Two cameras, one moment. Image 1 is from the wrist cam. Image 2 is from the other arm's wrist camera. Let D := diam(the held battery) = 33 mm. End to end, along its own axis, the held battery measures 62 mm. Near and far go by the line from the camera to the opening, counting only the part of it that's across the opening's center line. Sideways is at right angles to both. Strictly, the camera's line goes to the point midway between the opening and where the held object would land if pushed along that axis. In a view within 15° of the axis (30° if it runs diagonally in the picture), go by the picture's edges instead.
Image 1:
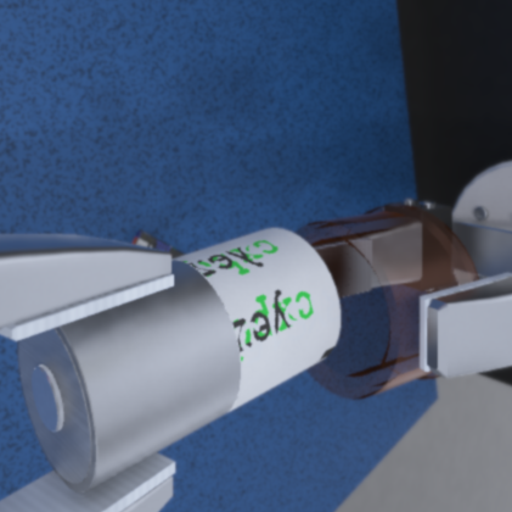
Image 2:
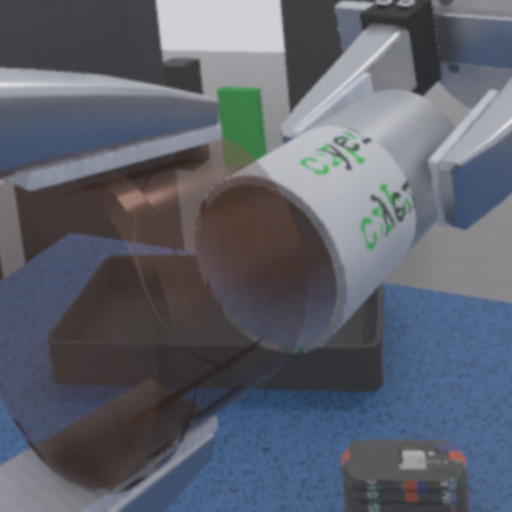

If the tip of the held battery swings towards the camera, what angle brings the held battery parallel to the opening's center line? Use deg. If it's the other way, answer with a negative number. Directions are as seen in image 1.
4
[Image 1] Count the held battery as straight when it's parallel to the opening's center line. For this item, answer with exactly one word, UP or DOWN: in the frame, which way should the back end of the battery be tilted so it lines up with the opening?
UP
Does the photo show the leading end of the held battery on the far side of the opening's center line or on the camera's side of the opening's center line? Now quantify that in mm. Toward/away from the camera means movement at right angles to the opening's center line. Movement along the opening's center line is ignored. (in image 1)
2.0 mm to the far side
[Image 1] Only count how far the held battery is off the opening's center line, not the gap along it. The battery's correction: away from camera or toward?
Toward the camera.
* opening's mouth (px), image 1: (331, 307)
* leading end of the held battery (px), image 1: (288, 294)
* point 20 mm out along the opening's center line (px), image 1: (267, 324)
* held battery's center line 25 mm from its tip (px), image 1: (207, 329)
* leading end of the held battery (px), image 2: (264, 265)
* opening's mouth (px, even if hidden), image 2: (206, 255)
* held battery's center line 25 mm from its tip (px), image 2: (332, 210)
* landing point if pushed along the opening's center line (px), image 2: (224, 285)
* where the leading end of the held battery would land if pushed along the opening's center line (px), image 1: (320, 287)
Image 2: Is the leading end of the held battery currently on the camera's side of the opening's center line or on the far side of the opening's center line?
camera's side
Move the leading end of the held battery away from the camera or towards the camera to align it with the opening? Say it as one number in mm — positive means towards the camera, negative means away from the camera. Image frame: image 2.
-1.3
